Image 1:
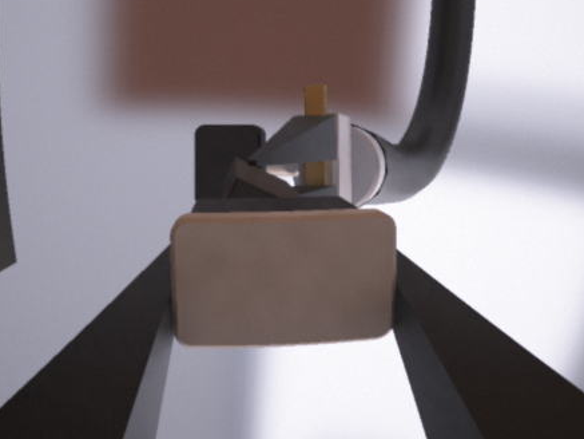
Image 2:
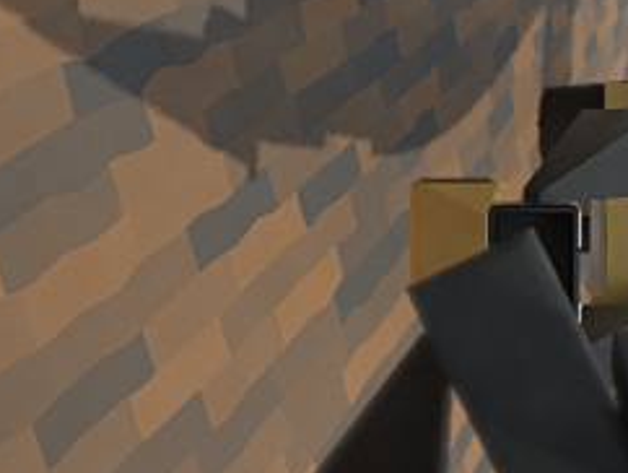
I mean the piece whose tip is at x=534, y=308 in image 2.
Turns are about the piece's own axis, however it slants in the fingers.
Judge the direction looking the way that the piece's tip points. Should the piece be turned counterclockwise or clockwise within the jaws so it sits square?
clockwise
